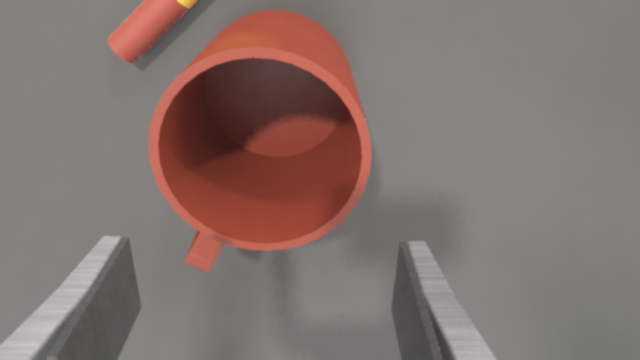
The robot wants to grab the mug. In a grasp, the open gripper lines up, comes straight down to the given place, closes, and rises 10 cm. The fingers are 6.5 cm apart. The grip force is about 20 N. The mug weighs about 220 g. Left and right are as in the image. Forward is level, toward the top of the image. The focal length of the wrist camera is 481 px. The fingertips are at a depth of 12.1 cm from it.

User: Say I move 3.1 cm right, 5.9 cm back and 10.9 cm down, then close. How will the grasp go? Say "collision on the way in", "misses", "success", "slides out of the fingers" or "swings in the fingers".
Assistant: misses

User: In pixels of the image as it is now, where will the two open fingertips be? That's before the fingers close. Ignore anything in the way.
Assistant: (288, 231) and (415, 233)

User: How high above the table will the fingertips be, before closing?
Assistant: 4.4 cm
